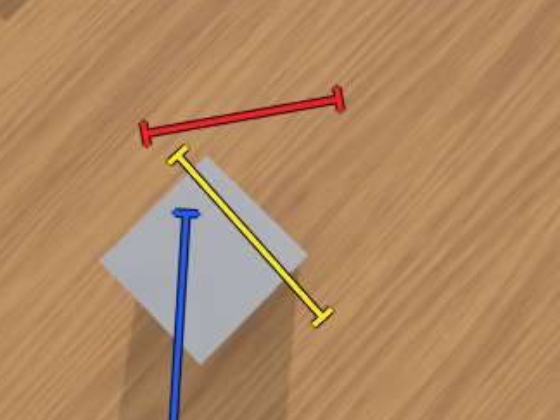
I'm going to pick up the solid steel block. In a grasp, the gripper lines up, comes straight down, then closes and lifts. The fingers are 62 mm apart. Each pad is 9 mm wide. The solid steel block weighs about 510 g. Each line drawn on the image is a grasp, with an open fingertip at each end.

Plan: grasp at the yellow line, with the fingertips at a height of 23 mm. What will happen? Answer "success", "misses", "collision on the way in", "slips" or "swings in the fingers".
success
